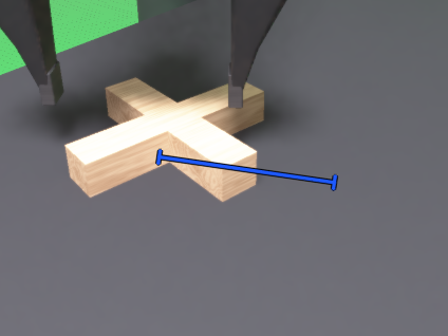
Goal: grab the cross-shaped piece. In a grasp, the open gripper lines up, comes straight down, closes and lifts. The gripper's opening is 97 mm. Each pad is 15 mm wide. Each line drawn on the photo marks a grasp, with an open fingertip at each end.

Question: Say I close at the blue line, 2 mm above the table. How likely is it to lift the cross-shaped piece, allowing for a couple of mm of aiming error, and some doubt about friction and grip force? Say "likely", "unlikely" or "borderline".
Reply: unlikely
